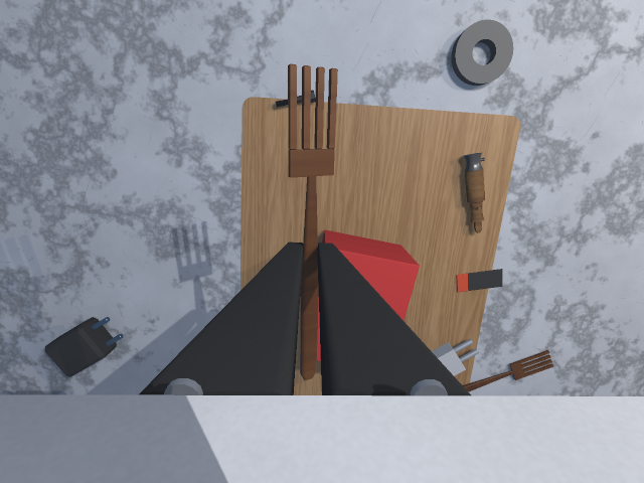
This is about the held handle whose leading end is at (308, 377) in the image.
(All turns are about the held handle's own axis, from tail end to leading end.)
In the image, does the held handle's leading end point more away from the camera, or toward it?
away
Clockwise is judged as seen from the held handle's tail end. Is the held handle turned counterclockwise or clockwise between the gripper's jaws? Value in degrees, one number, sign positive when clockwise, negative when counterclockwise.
-26
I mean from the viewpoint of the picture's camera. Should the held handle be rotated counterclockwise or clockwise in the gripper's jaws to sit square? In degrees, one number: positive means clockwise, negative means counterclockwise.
26
